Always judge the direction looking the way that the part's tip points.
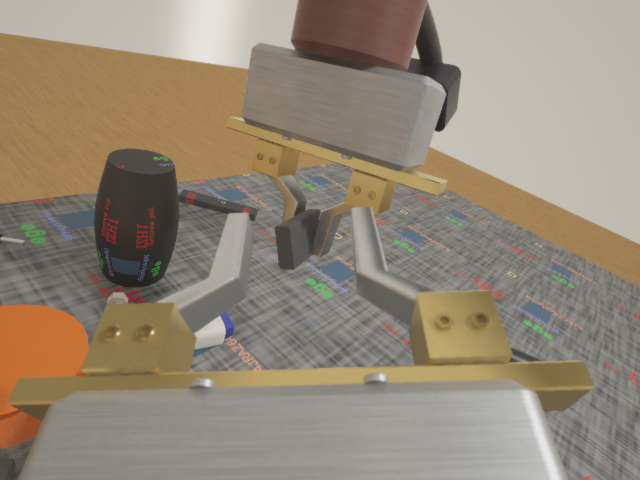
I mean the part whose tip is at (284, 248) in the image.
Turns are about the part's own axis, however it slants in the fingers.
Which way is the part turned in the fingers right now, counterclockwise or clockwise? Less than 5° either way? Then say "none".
clockwise
